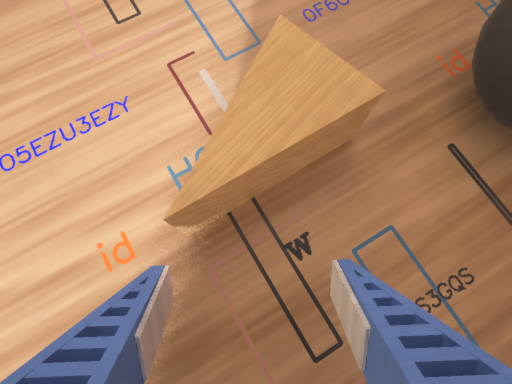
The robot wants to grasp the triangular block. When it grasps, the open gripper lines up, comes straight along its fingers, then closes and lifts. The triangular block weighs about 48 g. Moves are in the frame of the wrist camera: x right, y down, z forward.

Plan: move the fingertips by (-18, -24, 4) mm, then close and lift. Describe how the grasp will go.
It's held firmly, and lifts cleanly.
